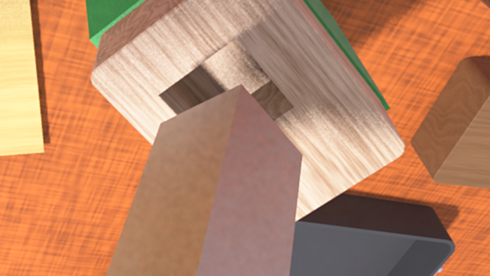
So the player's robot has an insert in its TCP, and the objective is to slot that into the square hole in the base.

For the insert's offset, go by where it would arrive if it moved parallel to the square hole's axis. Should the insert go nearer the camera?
No

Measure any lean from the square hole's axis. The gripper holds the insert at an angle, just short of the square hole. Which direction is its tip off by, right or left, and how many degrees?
Right, 15 degrees

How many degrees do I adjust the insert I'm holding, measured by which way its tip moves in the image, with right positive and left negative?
-15°

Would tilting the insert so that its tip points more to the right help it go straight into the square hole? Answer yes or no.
no

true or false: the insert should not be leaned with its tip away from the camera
false

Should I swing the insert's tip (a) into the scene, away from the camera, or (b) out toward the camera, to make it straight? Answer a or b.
a

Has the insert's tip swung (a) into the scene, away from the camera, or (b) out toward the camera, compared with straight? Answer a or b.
b
